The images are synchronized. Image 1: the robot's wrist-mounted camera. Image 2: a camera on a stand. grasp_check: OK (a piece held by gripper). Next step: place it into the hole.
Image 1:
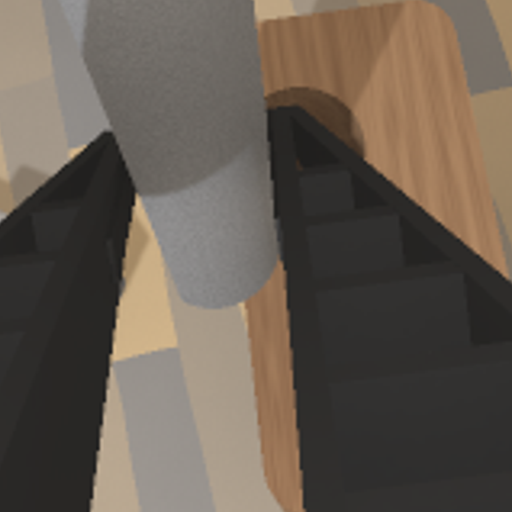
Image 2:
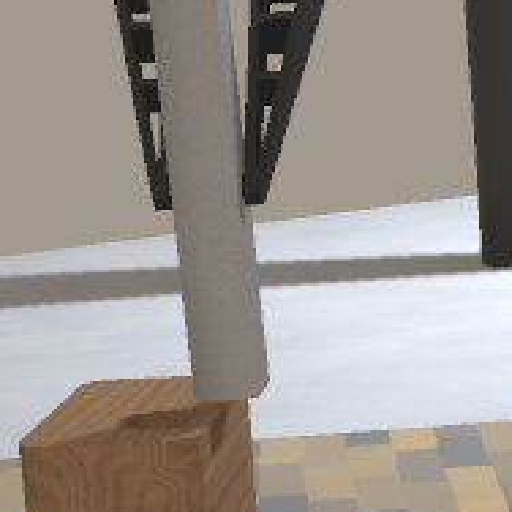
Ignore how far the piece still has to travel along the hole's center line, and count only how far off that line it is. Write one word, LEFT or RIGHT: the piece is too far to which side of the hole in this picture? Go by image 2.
RIGHT
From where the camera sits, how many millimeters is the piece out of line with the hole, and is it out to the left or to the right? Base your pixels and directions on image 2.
17.0 mm, to the right
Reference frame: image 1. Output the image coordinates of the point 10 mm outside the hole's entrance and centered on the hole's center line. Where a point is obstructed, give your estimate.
x=296, y=126
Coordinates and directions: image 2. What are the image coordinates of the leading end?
x=239, y=390
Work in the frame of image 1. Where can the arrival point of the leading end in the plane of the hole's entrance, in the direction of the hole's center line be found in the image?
x=216, y=247
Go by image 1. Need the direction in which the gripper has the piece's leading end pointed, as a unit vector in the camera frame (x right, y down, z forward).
[0.06, 0.50, 0.86]
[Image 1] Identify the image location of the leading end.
x=214, y=242
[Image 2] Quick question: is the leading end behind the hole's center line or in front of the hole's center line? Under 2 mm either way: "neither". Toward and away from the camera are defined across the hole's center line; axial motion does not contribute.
Behind
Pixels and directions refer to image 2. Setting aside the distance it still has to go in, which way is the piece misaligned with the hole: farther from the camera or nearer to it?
Farther
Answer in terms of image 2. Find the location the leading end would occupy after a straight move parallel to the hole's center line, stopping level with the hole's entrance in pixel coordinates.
x=240, y=403
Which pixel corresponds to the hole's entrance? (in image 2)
x=163, y=419
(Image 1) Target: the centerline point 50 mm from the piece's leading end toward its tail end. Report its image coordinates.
x=180, y=116
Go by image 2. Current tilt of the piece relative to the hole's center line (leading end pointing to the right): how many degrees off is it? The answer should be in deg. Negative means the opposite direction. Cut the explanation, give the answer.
2
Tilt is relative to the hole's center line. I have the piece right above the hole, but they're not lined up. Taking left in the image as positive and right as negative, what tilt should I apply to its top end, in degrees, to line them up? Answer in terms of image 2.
-2°
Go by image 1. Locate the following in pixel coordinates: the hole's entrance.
x=299, y=148
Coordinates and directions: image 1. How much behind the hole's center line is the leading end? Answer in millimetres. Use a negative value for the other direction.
-12.4
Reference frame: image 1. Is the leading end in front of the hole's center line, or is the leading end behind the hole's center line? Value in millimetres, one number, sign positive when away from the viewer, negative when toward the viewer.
-12.4
